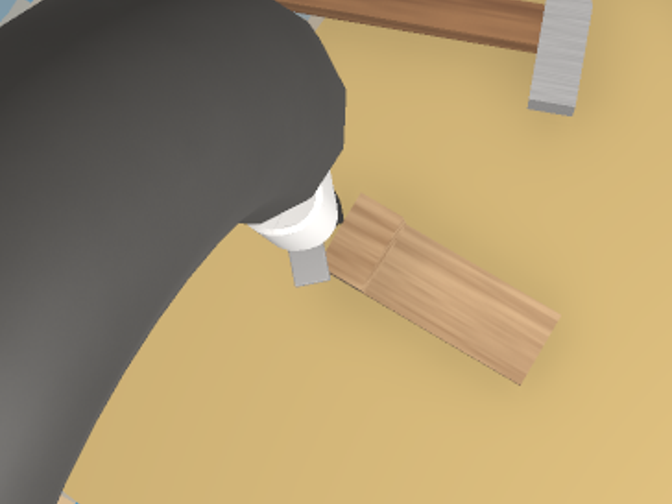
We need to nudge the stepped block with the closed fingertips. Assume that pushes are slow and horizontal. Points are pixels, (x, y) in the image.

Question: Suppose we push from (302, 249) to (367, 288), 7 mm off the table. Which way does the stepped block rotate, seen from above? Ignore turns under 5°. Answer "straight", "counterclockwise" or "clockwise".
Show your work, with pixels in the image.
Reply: In the image, it goes mostly right.
The center of mass is at (421, 280).
The push's line passes below the center of mass.
Pushing right, below the center of mass, turns it counterclockwise.
Answer: counterclockwise
